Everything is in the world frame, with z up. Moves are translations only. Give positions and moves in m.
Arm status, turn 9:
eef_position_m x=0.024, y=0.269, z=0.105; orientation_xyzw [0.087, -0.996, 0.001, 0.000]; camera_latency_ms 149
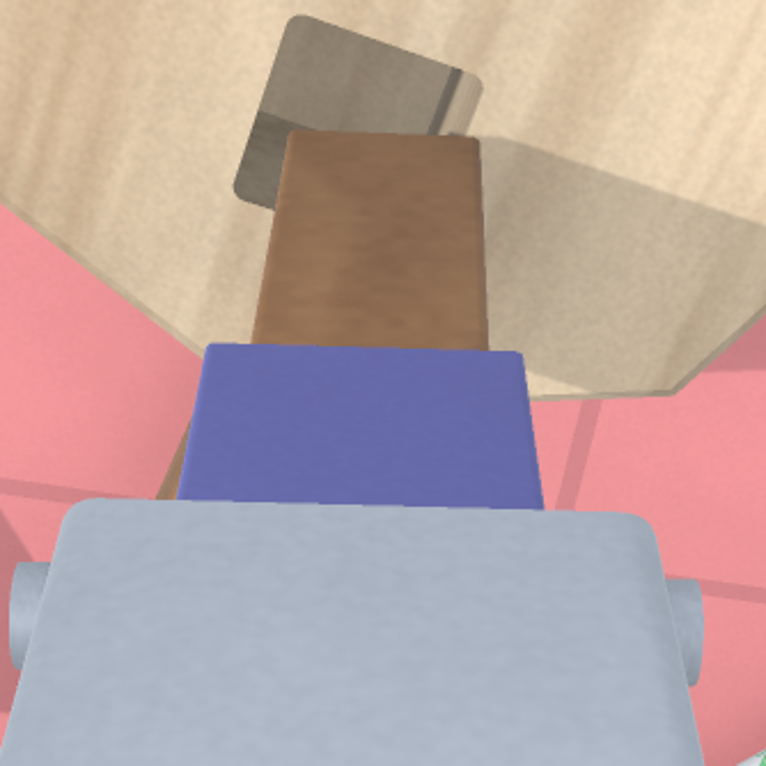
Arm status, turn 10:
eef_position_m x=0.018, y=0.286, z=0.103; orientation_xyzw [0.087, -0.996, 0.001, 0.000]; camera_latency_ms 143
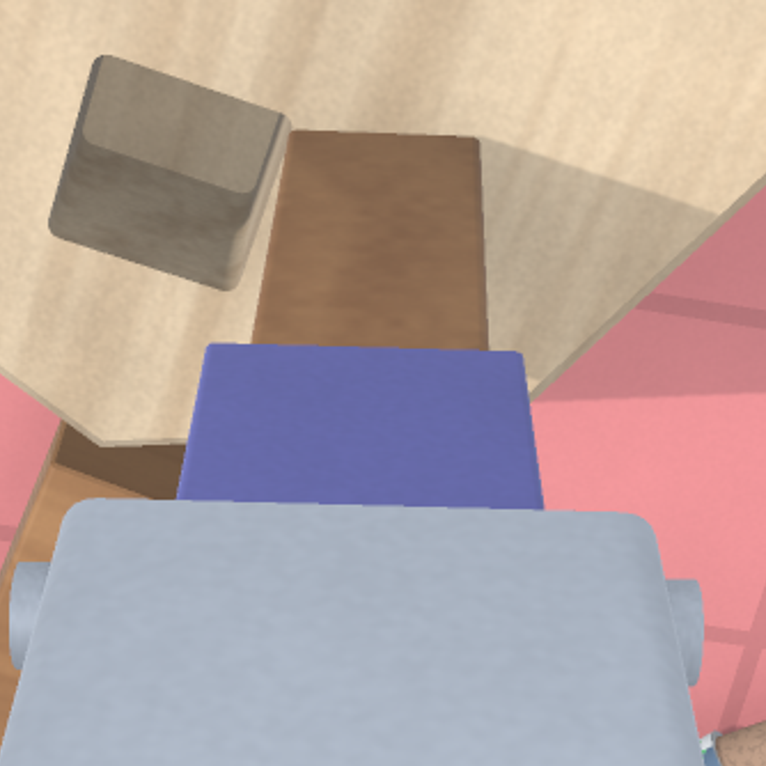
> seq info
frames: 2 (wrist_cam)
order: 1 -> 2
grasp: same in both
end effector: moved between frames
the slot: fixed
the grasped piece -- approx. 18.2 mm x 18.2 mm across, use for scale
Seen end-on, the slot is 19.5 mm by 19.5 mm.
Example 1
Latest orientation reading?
[0.087, -0.996, 0.001, 0.000]
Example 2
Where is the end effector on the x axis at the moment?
0.018
